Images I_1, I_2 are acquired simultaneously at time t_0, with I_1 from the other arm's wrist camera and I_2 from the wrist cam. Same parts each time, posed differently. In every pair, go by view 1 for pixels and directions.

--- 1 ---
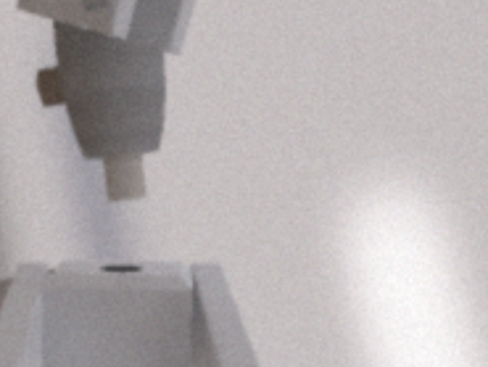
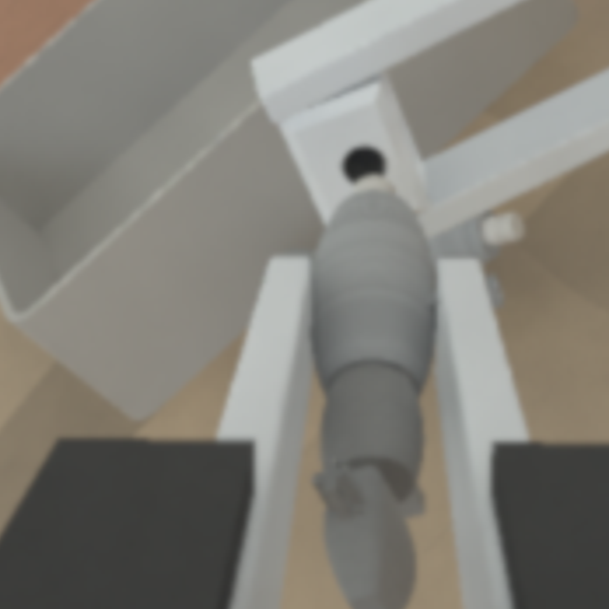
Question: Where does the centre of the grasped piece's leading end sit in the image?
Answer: (127,199)
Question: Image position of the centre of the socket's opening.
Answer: (121,268)

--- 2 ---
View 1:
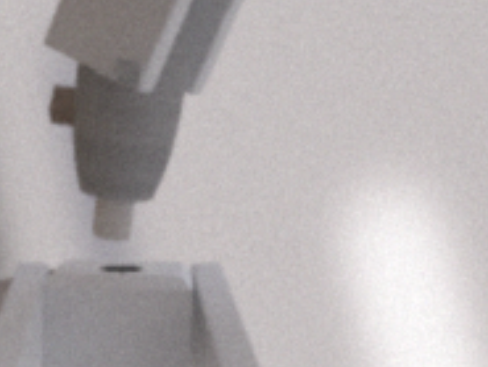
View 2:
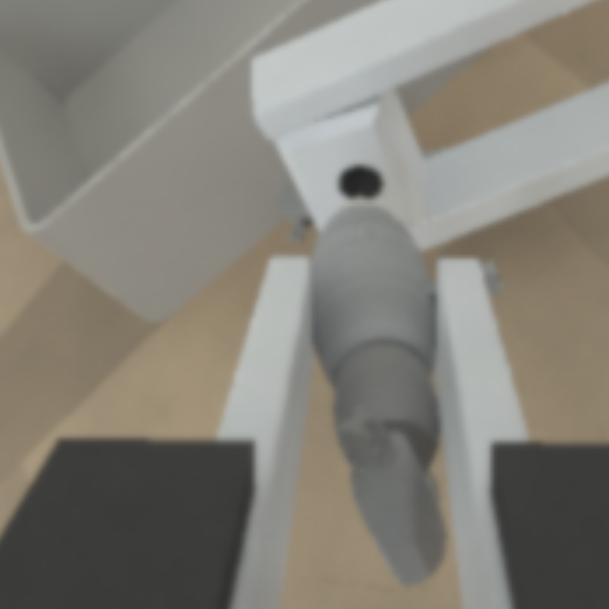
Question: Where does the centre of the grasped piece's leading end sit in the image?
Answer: (110,235)
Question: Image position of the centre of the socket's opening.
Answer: (121,268)

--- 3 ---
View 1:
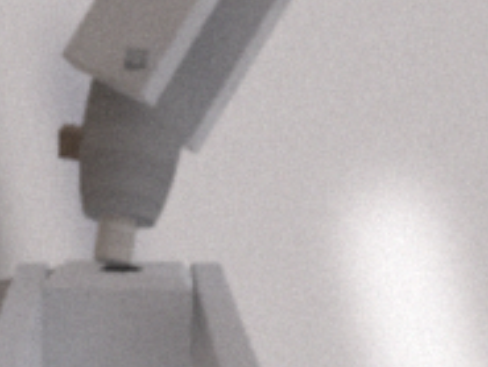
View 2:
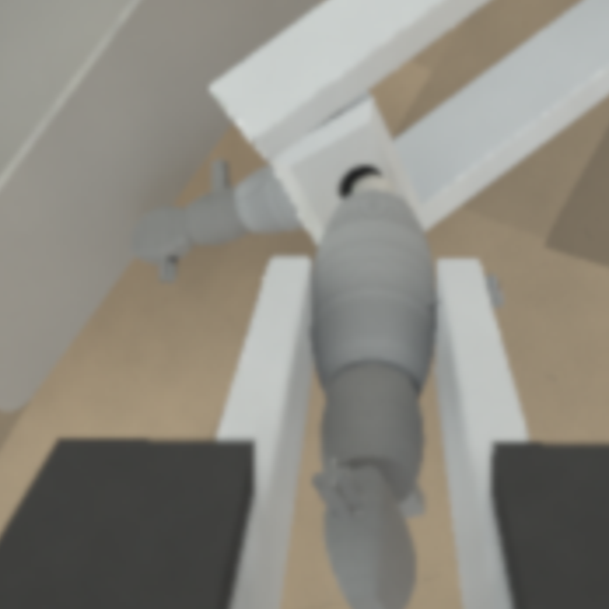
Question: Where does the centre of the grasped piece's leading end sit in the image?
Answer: (111,262)
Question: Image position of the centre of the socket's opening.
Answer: (121,268)

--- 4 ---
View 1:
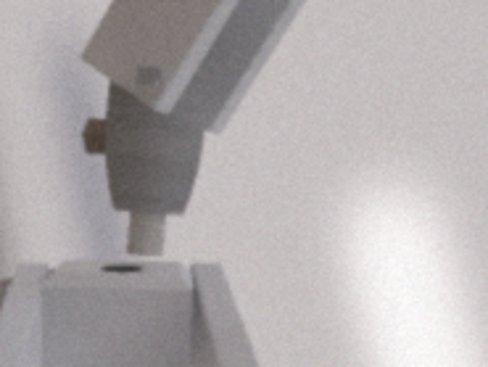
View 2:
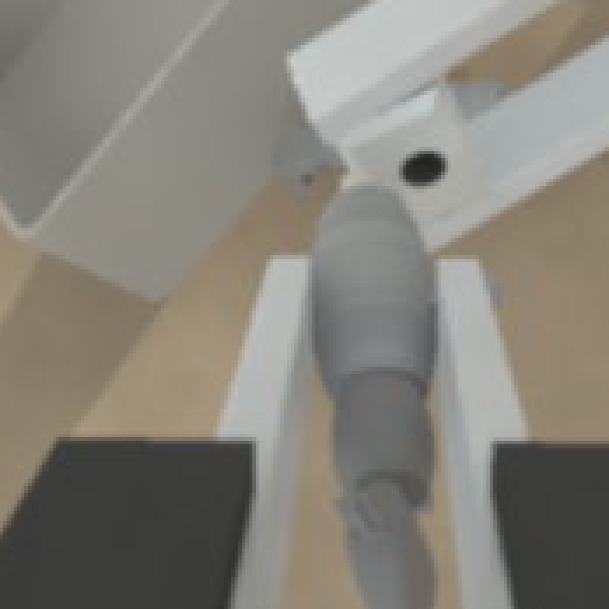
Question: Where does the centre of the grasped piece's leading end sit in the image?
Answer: (144,254)
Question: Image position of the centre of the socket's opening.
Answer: (121,268)

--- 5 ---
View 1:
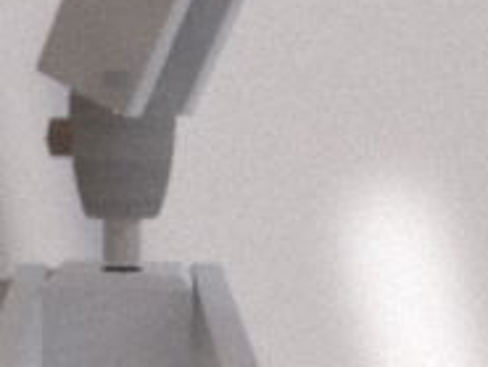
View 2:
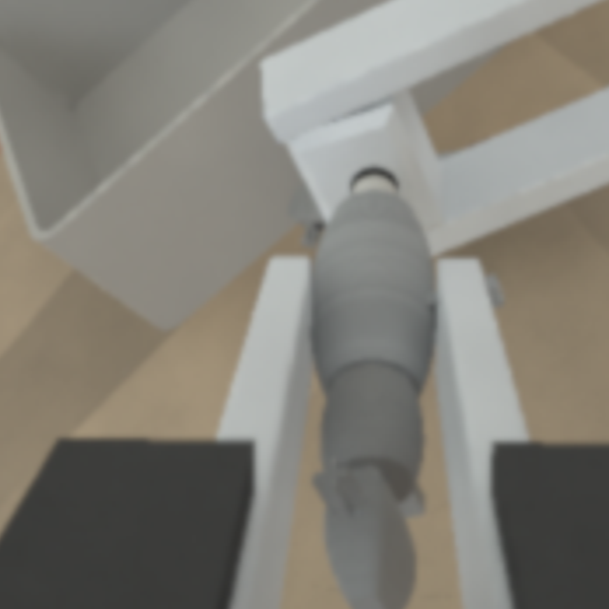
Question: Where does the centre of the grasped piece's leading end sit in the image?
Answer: (121,259)
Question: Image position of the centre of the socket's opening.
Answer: (121,268)

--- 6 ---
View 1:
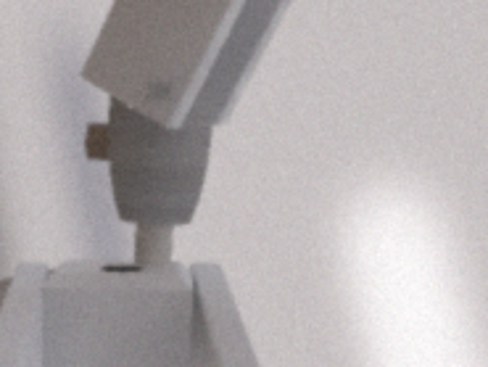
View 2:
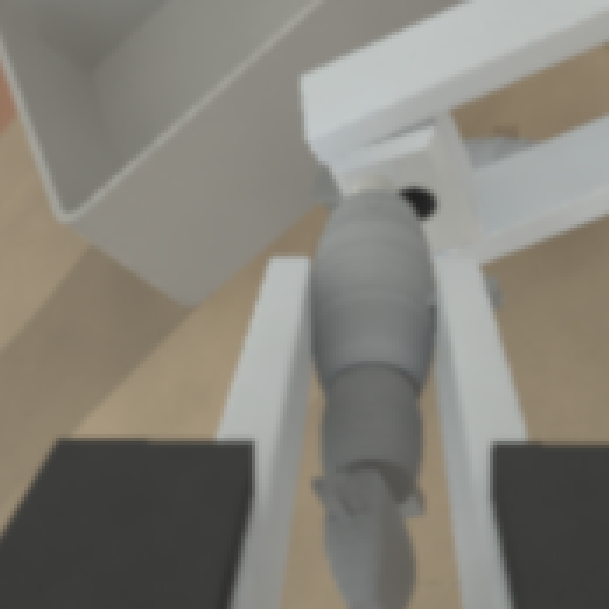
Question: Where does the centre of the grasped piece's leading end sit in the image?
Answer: (152,263)
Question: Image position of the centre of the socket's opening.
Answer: (121,268)
